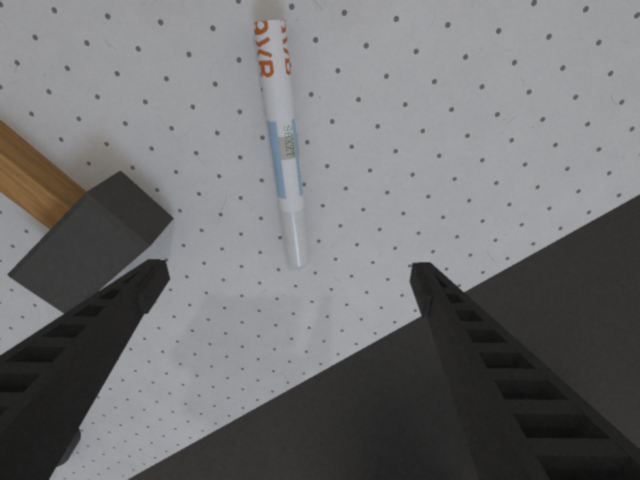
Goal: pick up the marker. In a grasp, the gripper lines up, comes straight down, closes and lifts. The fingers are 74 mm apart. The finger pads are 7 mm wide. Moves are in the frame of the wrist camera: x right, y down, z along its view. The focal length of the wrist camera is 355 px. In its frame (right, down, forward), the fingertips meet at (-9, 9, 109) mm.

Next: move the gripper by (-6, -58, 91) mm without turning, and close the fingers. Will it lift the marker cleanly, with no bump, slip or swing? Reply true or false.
false

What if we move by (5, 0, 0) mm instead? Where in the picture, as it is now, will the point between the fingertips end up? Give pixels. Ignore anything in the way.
(306, 270)

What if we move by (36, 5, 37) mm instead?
(383, 273)

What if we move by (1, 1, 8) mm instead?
(295, 271)

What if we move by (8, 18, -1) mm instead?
(315, 331)
